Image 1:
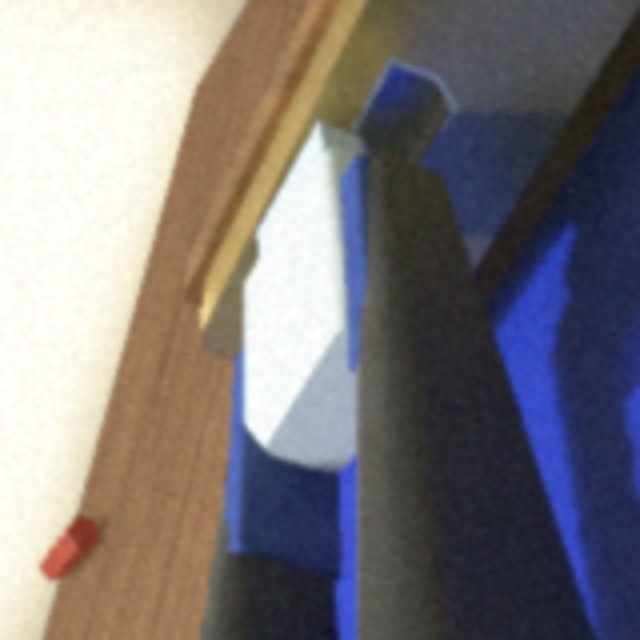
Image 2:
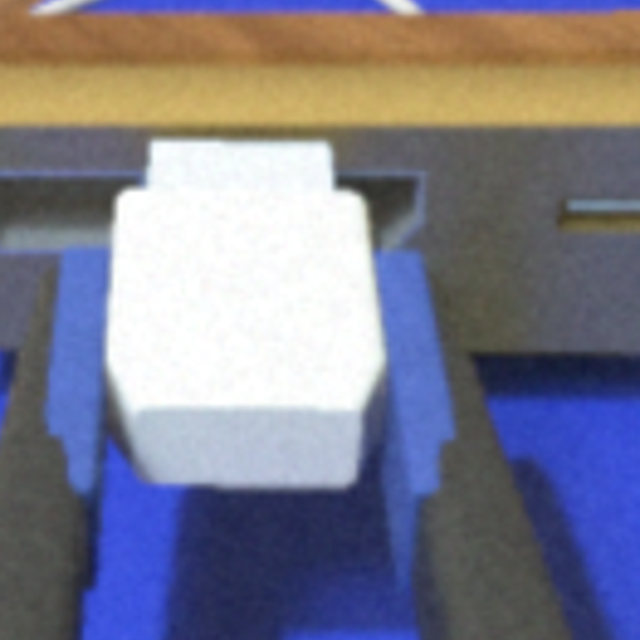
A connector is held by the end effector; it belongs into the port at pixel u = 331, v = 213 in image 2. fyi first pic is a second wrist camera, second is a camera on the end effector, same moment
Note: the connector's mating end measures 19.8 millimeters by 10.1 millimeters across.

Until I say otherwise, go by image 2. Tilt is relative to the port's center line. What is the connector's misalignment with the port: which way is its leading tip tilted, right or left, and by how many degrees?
Left, 3 degrees

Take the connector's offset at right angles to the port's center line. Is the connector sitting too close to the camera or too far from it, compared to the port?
Too close

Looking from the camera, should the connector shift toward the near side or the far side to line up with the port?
Far side

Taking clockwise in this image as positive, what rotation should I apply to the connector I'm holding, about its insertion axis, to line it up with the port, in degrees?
-3°

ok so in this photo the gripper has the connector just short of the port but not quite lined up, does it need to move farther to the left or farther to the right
farther to the right

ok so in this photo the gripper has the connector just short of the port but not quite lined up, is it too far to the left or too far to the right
too far to the left

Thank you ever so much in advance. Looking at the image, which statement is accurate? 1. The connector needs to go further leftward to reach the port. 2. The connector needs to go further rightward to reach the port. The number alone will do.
2

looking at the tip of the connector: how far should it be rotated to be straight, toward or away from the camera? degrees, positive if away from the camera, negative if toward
+2°

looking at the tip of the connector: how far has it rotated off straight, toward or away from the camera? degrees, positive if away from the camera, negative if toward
-2°
